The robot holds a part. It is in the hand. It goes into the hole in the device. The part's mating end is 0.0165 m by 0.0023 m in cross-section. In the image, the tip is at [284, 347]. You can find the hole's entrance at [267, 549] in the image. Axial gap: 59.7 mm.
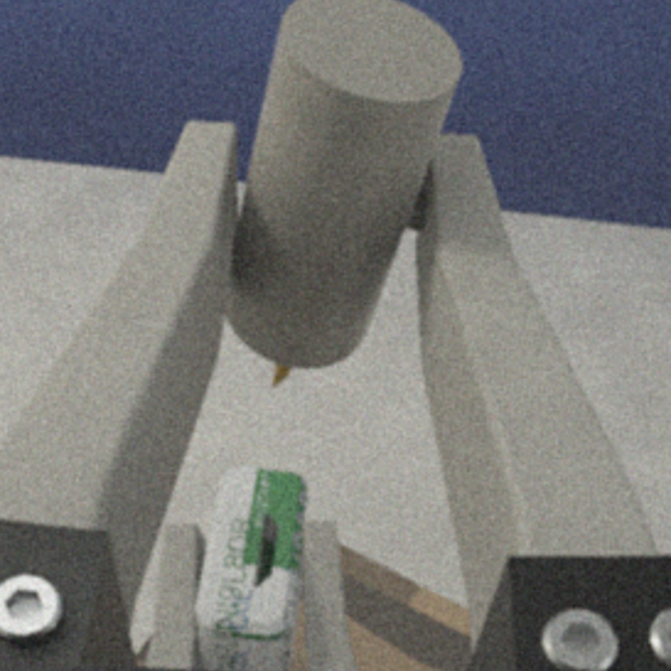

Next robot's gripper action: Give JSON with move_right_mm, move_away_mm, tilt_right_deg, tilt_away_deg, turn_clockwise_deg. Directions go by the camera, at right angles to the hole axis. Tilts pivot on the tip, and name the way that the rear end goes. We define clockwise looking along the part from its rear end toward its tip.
{"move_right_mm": -2.2, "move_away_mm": 4.7, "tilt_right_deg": -10, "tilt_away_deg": 4, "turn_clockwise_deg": 2}
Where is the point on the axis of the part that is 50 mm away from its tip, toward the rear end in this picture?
[370, 50]
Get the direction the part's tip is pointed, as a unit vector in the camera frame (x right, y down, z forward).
[-0.17, 0.74, 0.65]
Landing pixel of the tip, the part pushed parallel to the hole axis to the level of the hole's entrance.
[278, 570]
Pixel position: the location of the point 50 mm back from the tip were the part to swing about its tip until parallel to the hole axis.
[290, 29]
